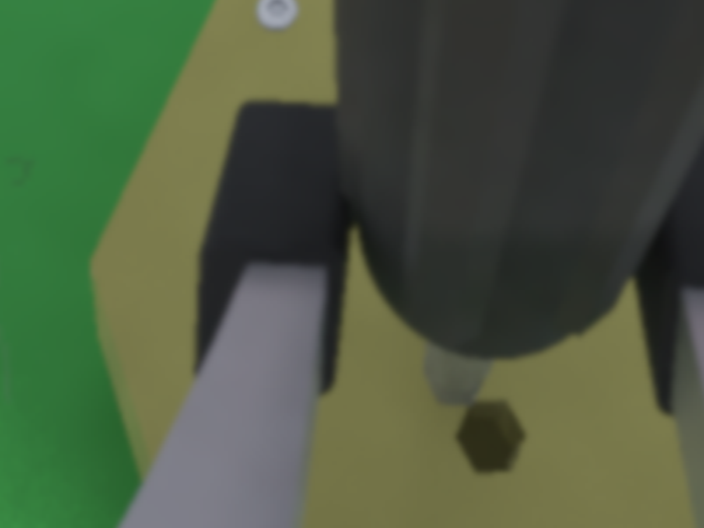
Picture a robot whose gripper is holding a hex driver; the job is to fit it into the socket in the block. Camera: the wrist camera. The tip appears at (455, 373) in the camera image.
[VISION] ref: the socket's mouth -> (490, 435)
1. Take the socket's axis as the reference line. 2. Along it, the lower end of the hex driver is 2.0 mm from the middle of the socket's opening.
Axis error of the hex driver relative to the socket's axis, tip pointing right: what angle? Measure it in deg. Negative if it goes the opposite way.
5

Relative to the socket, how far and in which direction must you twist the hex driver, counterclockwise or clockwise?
Twist it 6° counterclockwise.

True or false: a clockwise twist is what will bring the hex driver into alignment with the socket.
False

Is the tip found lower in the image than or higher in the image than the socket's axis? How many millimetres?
5 mm higher

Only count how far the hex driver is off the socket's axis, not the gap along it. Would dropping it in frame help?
Yes

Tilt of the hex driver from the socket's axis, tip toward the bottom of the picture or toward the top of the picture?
up

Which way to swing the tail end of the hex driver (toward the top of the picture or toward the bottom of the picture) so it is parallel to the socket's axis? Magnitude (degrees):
2° up
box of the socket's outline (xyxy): [456, 399, 524, 473]
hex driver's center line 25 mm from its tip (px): (467, 317)
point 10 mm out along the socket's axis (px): (506, 414)
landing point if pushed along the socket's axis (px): (452, 378)
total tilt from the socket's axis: 6°
